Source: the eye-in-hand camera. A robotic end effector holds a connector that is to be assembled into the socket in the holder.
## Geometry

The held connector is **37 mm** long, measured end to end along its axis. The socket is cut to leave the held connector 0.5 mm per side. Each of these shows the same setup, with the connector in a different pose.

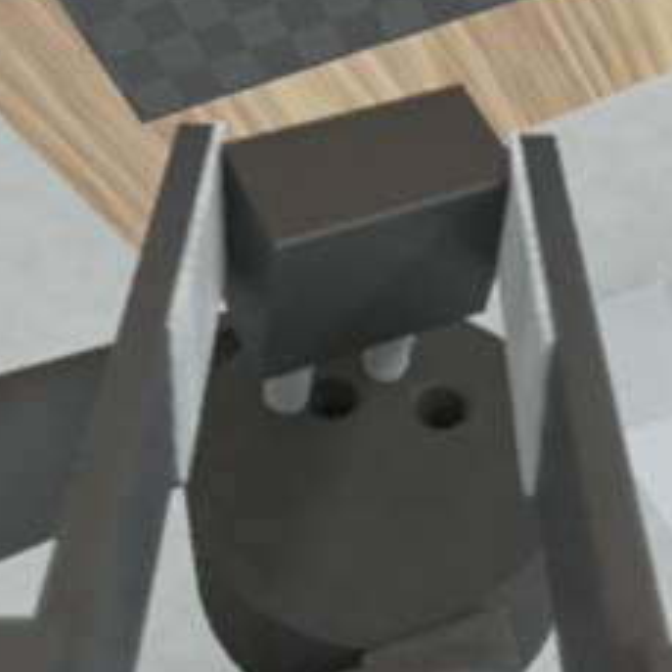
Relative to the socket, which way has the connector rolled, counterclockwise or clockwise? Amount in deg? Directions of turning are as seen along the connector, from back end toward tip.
30° counterclockwise
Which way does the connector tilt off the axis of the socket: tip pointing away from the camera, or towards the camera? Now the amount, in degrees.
3° away
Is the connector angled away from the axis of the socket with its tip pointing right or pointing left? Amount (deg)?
5° left
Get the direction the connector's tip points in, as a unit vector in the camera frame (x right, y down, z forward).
[-0.09, 0.65, 0.75]

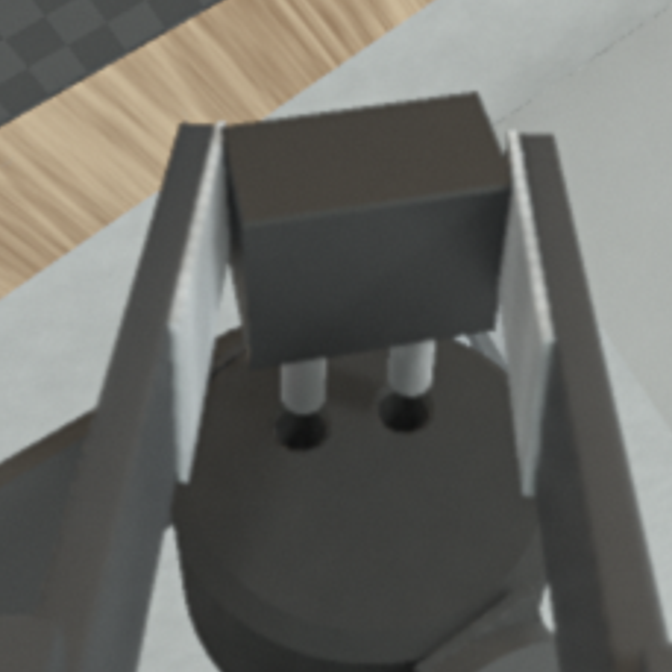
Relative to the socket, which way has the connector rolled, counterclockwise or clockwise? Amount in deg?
0°
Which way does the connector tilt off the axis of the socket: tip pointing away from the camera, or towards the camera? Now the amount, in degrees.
0°
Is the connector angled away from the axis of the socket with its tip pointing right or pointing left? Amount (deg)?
0°
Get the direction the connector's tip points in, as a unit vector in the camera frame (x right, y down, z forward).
[-0.01, 0.69, 0.73]

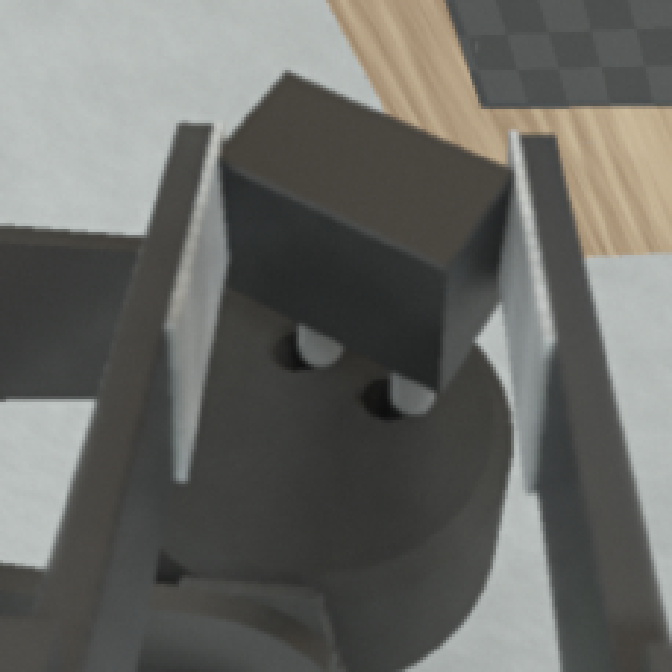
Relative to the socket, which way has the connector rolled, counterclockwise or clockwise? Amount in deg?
1° counterclockwise
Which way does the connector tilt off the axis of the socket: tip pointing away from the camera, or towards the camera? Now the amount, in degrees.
6° away
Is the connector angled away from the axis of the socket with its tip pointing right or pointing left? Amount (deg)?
2° right
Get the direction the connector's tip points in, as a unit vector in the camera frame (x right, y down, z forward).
[0.03, 0.62, 0.78]
